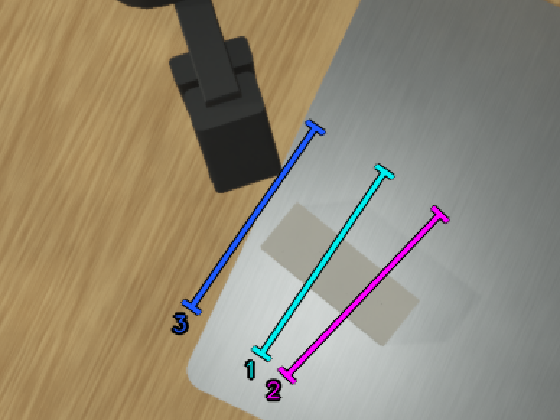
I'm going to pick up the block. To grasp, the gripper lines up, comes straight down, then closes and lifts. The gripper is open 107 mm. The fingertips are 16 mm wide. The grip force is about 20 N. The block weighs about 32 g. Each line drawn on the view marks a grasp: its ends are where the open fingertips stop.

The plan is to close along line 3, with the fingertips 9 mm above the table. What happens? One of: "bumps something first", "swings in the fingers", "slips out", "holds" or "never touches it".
never touches it
